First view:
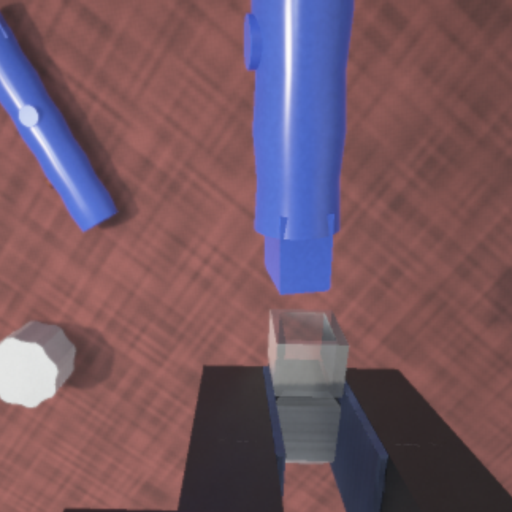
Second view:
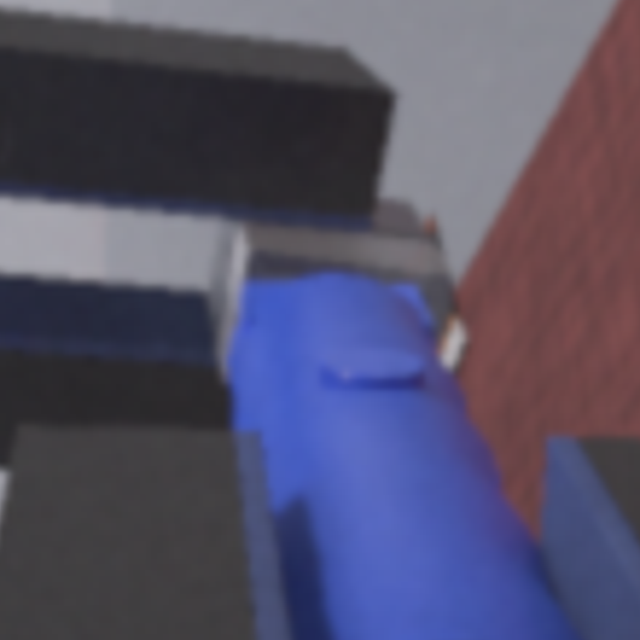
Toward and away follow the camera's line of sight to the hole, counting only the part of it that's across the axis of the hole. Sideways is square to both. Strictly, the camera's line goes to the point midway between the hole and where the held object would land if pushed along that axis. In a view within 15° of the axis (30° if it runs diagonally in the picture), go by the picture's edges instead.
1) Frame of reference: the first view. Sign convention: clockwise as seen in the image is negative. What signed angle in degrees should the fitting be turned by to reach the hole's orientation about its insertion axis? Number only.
-7
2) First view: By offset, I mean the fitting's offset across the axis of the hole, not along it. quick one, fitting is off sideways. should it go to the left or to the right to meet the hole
to the right
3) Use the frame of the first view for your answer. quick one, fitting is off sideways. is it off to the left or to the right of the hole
to the left
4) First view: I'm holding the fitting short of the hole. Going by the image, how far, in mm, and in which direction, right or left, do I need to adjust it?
2 mm, right
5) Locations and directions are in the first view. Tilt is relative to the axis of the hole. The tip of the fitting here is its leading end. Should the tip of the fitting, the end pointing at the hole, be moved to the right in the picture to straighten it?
No
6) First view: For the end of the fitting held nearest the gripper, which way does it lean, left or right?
left
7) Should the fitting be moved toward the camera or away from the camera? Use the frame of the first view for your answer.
away from the camera
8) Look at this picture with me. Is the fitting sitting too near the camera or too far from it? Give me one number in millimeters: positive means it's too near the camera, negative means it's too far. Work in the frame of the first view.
+3 mm
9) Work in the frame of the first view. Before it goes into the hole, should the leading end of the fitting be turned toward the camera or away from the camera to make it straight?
toward
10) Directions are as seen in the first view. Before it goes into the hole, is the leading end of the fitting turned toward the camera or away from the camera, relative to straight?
away
